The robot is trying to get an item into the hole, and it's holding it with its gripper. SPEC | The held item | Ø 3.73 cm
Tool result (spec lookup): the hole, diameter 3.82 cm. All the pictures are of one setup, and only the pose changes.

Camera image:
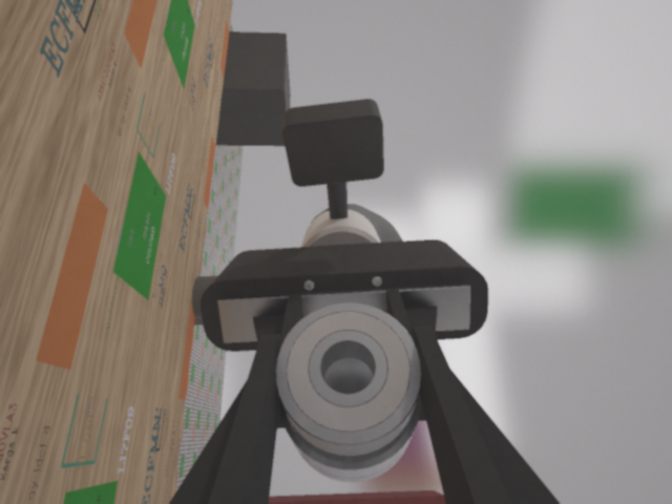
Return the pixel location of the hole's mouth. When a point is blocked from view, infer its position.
(349,389)

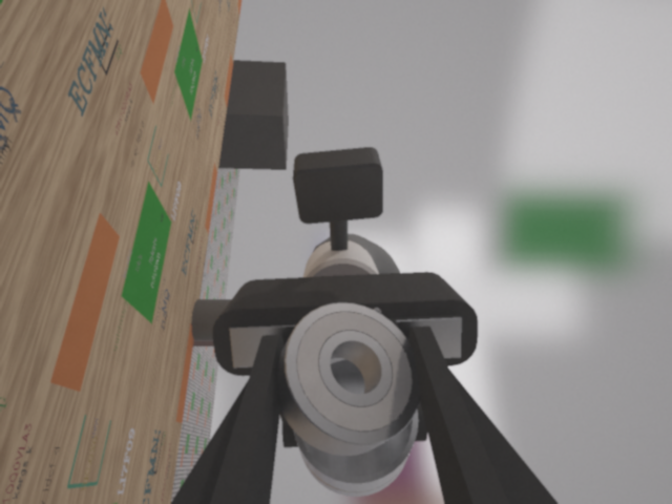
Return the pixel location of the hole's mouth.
(354,412)

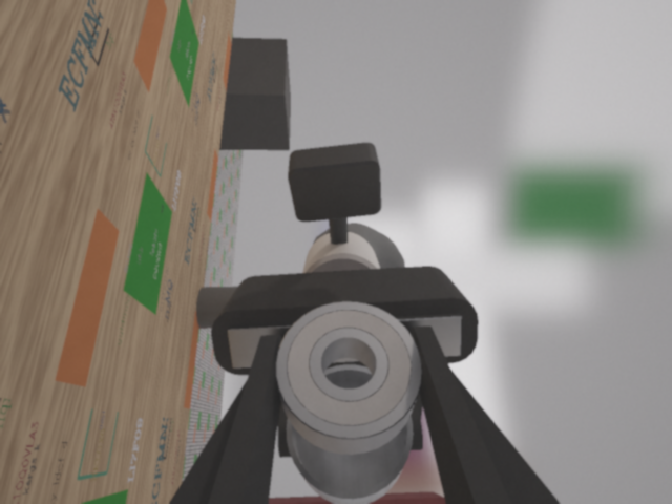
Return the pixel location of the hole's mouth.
(349,425)

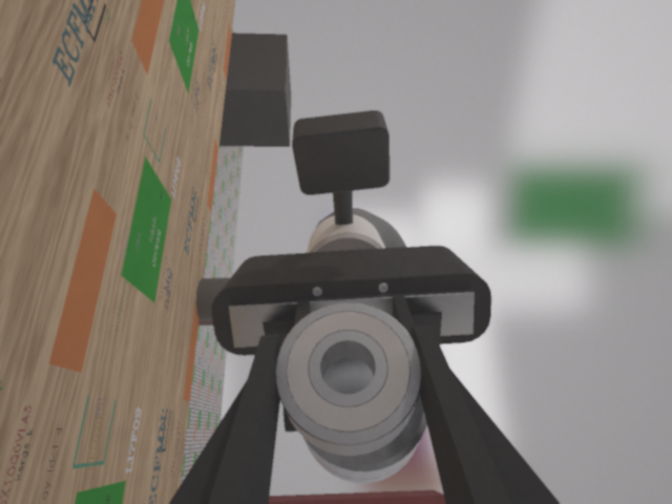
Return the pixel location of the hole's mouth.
(361,395)

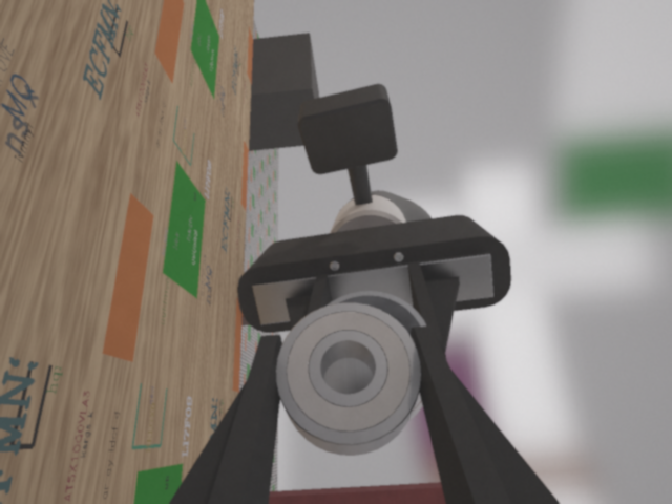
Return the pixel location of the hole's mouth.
(365,347)

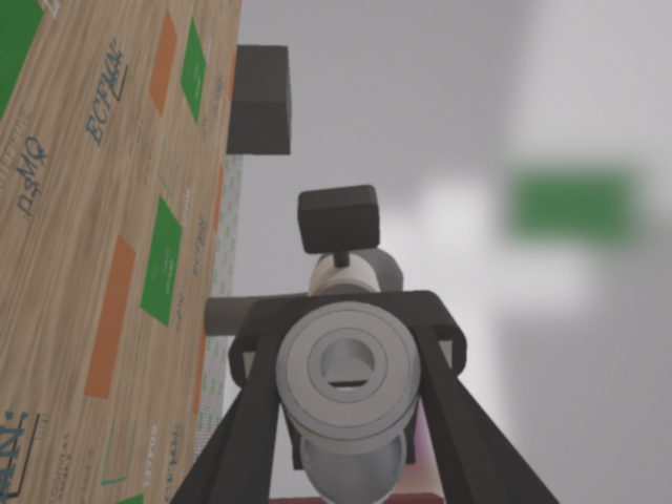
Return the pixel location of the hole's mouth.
(353,444)

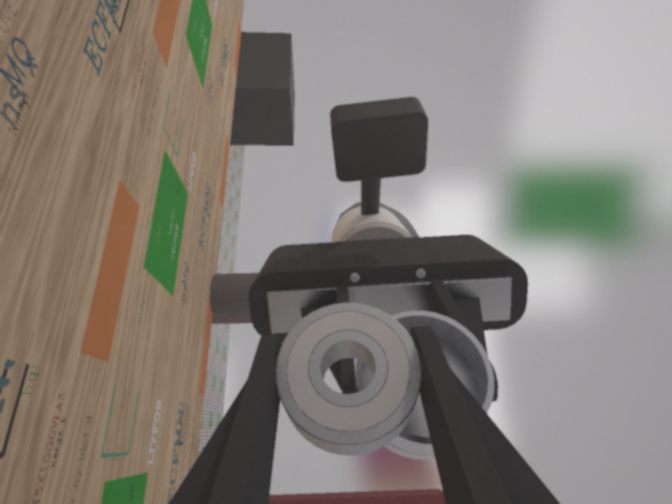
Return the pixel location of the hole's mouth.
(423,370)
